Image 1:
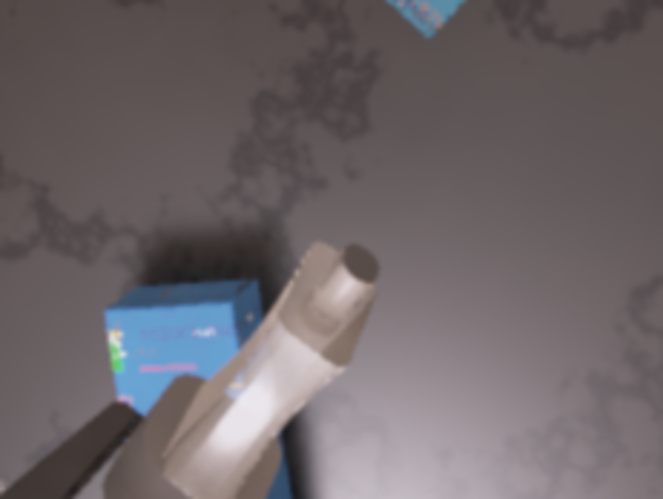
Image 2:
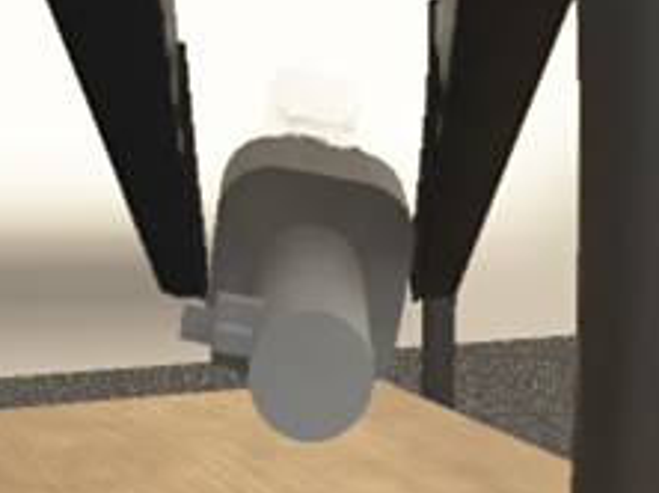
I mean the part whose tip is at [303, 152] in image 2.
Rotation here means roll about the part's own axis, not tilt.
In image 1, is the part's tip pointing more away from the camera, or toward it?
Toward
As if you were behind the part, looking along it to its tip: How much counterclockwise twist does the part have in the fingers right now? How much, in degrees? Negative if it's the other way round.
-9
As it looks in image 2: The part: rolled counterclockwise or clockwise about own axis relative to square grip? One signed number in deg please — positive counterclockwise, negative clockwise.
-9
